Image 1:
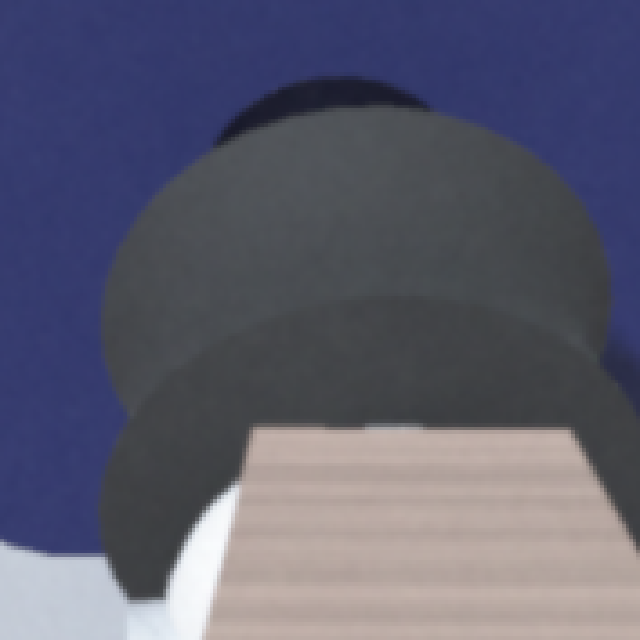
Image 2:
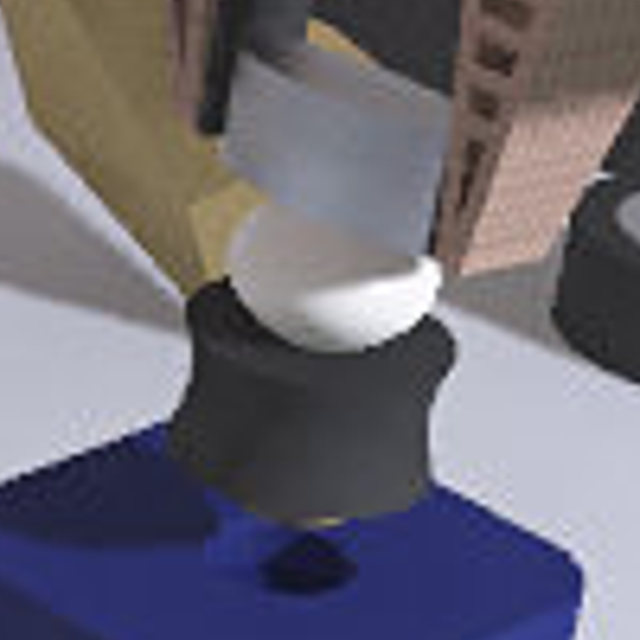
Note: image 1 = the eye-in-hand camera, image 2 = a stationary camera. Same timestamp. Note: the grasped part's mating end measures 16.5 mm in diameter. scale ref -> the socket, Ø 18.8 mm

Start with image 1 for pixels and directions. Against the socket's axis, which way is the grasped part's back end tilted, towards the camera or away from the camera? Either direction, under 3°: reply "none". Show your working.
Tip at (349, 268)
10 mm back along its center line: (359, 364)
If it were straight, that would be at (360, 364)
The difference has a component of 0.2 px towards the camera
At about 11.61 px/mm, that's 0.2 / 11.61 = 0.0 mm
Its back end leans asin(0.0 / 10) = 0° that way
So: none
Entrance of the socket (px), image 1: (332, 194)
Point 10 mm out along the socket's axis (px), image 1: (341, 282)
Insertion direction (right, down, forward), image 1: [-0.04, -0.80, 0.60]
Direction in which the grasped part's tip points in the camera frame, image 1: [-0.04, -0.80, 0.60]
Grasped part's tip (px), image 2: (290, 498)
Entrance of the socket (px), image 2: (280, 557)
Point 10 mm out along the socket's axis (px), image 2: (292, 489)
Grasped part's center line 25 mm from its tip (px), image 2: (321, 325)
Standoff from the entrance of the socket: 9.1 mm
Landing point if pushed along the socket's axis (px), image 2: (279, 559)
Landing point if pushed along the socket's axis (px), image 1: (341, 188)
